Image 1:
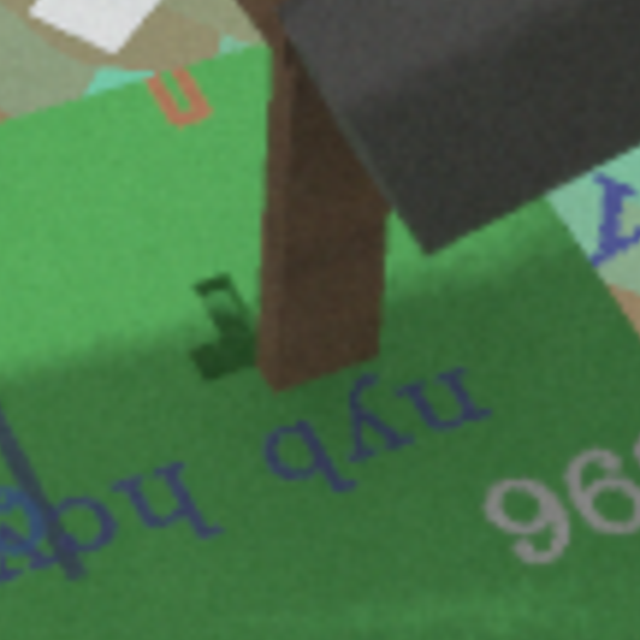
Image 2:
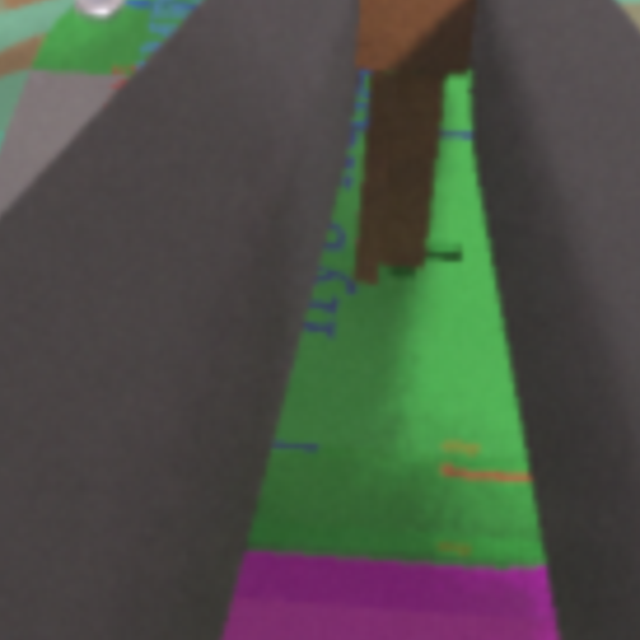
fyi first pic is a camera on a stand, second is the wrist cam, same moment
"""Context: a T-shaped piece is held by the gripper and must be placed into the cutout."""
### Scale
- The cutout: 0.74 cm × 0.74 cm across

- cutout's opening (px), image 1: (234, 320)
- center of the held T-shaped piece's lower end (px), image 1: (299, 338)
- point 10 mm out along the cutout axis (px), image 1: (243, 213)
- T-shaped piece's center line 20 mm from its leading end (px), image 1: (314, 104)
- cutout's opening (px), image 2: (427, 249)
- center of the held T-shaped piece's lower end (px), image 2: (389, 258)
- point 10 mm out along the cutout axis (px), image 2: (430, 179)
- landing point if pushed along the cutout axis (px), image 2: (389, 267)
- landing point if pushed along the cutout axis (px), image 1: (298, 352)

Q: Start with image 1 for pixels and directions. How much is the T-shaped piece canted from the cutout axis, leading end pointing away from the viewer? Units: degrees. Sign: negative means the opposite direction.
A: -2.5

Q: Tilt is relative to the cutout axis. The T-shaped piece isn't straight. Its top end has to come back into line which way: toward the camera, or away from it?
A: toward

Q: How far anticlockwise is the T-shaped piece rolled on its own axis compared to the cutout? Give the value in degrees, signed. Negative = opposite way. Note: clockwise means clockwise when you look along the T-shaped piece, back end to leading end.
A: +1.4

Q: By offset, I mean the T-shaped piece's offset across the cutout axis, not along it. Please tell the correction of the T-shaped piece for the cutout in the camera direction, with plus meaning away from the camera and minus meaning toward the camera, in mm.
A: +1.9 mm

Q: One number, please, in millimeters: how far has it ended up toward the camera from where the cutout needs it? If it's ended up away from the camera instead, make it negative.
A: +1.9 mm

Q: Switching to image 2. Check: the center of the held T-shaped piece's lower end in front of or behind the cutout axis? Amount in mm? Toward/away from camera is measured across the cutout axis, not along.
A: in front, 2.5 mm
